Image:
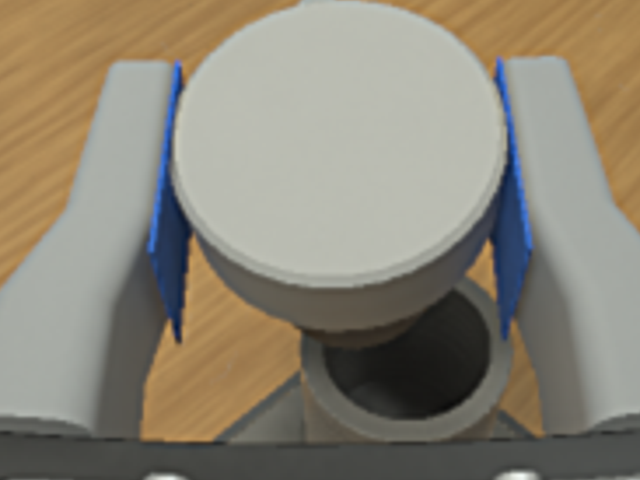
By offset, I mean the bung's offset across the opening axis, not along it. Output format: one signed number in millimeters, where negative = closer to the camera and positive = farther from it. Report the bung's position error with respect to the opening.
1.1
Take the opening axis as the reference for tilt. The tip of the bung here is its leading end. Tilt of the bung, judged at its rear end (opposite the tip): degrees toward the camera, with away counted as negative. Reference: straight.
10°
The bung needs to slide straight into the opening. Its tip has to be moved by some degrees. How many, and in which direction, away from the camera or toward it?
10 degrees, toward the camera.
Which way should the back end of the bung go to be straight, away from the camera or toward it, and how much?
Away from the camera, 10 degrees.
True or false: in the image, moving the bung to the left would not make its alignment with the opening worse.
False
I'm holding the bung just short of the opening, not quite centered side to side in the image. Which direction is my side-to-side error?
Leftward.
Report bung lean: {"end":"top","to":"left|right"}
{"end":"top","to":"left"}
